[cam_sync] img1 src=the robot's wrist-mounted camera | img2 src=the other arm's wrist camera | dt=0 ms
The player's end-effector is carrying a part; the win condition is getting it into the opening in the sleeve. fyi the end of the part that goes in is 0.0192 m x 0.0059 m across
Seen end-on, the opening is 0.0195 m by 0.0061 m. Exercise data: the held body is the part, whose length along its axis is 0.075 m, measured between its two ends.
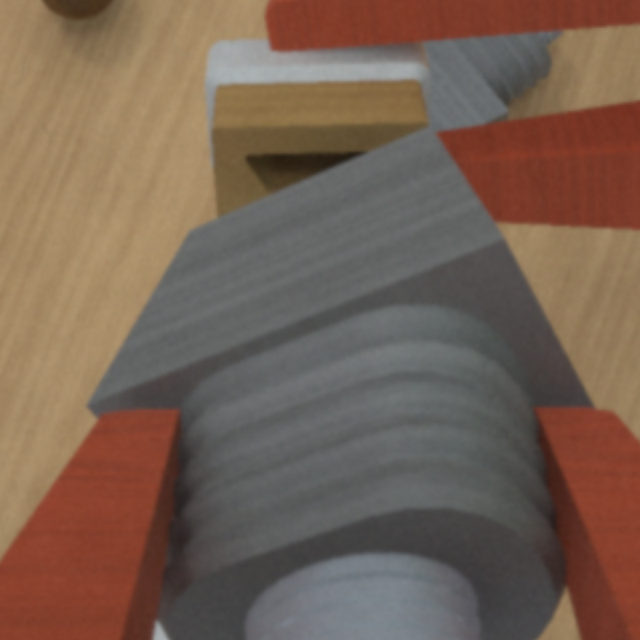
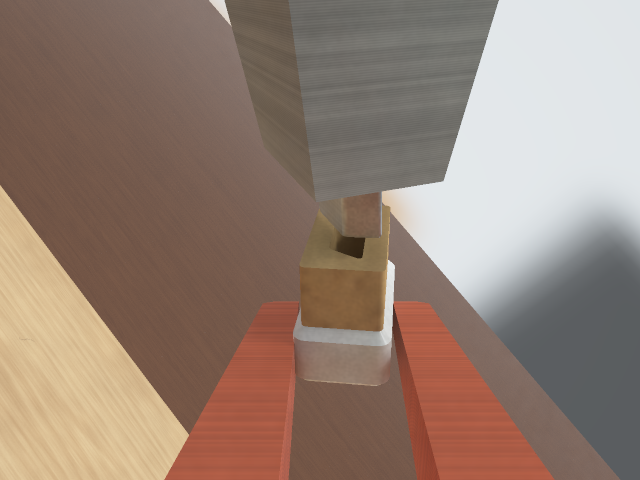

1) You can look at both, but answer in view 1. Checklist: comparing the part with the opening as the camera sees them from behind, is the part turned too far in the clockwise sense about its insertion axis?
No
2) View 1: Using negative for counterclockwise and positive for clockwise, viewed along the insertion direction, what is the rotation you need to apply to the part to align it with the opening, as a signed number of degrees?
+27°
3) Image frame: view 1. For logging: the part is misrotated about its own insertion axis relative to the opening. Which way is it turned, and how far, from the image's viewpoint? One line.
counterclockwise 27 degrees
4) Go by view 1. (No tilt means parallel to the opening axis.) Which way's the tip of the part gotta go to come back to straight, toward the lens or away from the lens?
Away
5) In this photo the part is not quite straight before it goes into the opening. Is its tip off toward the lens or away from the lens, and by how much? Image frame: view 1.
Toward the lens, 2°
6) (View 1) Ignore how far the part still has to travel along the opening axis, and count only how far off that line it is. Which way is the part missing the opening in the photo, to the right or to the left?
It's missing it to the right.
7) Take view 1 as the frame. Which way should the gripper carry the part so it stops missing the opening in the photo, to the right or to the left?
It should carry it to the left.
